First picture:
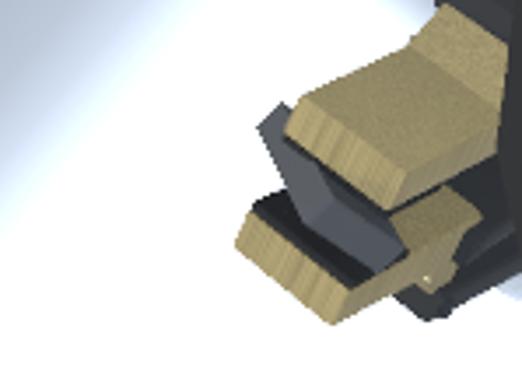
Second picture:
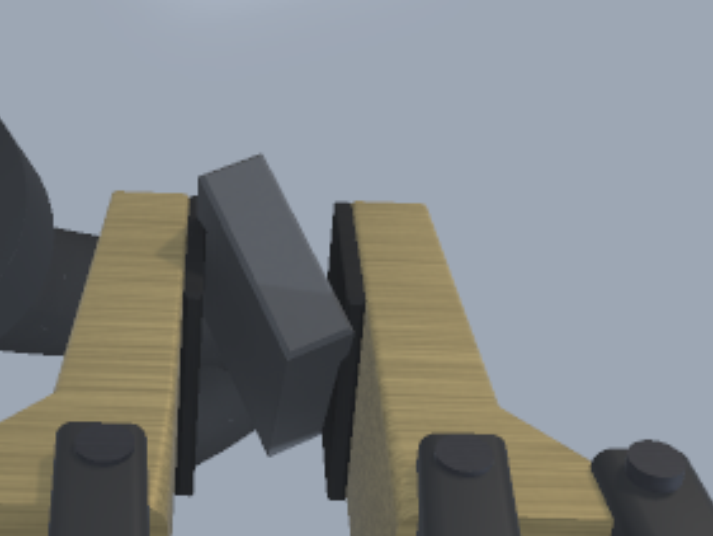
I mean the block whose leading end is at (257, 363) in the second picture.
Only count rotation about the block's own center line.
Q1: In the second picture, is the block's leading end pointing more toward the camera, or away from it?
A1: Away
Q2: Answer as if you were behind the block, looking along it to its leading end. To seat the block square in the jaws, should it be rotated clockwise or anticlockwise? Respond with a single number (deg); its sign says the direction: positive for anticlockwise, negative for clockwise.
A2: -25
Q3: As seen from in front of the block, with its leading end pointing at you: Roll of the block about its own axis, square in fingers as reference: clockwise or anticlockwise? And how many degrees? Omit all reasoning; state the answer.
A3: Clockwise, 25°
